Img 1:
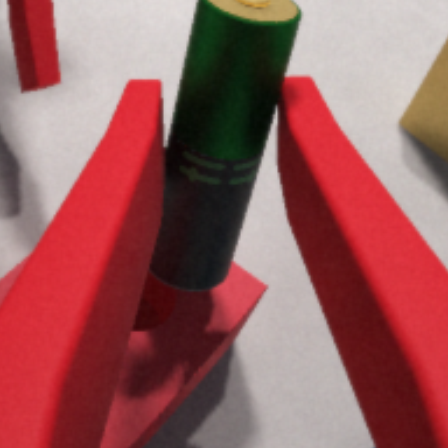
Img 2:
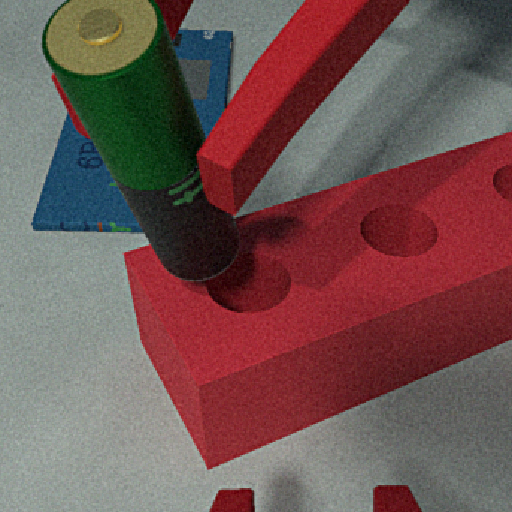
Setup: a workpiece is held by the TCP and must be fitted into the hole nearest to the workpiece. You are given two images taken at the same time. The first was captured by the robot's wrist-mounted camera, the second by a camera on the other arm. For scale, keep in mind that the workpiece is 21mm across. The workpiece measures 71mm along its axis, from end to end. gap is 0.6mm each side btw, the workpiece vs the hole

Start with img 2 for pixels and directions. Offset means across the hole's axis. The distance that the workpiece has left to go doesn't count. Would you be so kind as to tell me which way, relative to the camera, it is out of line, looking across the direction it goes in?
Away from the camera
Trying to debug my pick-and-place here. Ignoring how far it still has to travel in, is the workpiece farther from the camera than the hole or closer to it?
Farther
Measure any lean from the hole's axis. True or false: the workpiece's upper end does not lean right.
true
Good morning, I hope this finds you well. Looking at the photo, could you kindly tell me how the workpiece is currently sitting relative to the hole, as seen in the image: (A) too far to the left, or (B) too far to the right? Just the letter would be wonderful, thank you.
A
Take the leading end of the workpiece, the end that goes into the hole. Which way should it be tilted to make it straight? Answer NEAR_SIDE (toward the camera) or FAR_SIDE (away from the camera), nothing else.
NEAR_SIDE
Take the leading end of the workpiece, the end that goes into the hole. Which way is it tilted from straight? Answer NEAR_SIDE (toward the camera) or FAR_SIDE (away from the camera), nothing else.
FAR_SIDE
